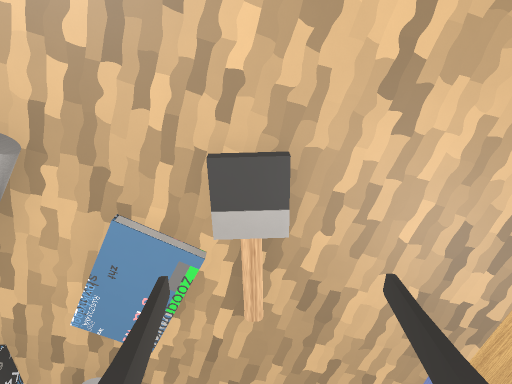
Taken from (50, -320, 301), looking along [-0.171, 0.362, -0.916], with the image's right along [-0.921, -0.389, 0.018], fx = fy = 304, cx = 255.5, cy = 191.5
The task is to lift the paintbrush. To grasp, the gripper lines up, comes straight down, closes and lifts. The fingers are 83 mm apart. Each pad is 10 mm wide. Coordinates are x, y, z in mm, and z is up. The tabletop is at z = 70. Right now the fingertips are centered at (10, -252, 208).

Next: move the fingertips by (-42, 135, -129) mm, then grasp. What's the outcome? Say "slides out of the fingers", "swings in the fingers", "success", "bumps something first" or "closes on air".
success

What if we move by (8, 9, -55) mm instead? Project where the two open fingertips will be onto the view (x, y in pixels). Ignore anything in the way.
(175, 225) and (324, 224)

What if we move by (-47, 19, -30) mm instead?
(260, 298) and (417, 296)
